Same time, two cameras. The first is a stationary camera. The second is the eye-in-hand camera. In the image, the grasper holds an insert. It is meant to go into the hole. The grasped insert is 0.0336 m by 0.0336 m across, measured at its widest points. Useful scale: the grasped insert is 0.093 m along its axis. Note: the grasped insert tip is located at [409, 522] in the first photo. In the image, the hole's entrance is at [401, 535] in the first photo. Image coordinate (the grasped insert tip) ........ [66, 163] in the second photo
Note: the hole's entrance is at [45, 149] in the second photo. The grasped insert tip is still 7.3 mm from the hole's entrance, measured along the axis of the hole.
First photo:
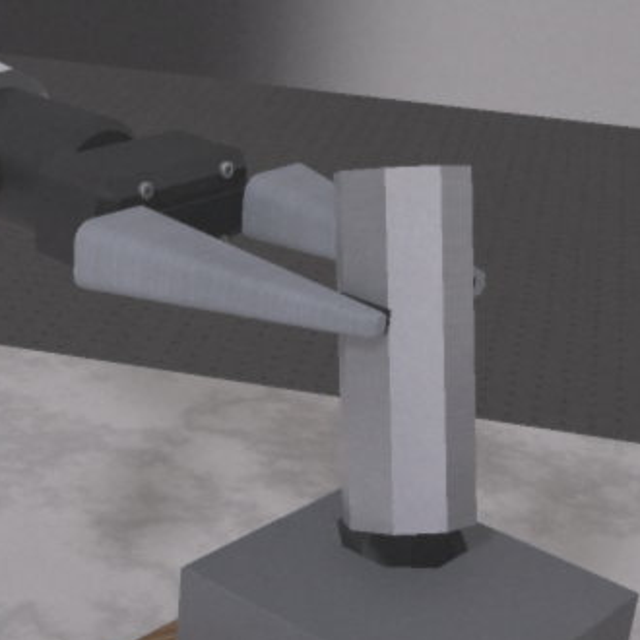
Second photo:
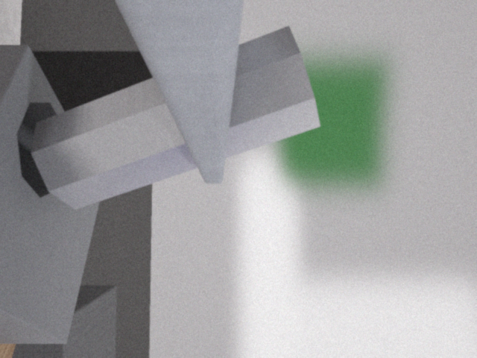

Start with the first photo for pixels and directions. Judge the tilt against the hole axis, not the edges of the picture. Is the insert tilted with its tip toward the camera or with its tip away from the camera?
It's tilted 18.1° with its tip toward the camera.
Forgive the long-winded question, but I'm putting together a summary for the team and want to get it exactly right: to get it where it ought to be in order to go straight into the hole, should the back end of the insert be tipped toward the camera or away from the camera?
Toward
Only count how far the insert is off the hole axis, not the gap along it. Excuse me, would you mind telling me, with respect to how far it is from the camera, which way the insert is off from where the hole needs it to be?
Too near the camera
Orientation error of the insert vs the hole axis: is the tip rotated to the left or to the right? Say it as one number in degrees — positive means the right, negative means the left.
8.9
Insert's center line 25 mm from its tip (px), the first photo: [407, 429]
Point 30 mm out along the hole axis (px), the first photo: [415, 437]
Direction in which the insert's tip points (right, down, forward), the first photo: [0.04, 0.99, 0.14]
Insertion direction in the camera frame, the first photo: [-0.06, 0.89, 0.46]
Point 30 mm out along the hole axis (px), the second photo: [124, 149]
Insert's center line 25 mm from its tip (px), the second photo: [125, 142]
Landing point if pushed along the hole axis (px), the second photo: [47, 163]
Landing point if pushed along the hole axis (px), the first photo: [405, 545]
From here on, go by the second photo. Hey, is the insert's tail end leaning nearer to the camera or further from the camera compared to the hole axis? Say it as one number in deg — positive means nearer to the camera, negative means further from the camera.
7.9
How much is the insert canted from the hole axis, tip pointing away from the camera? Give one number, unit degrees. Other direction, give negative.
7.9
